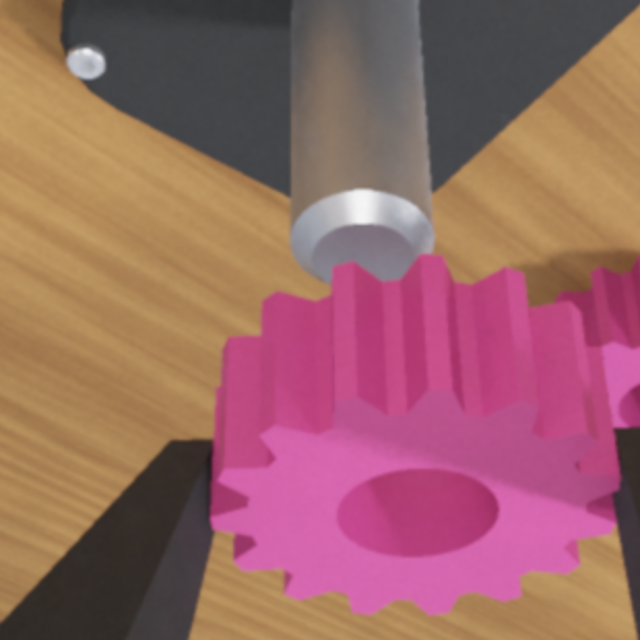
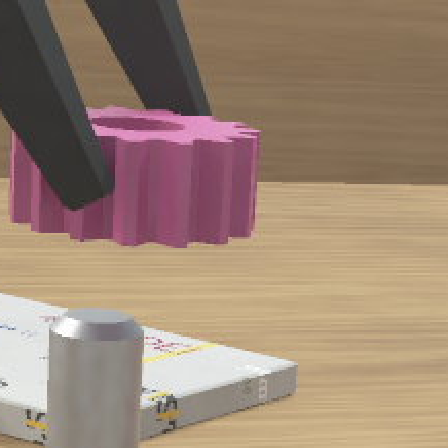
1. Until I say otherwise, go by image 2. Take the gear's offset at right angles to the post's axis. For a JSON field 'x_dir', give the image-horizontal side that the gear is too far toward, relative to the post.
right
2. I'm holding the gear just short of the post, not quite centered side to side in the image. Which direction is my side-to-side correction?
Leftward.
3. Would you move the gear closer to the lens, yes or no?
Yes
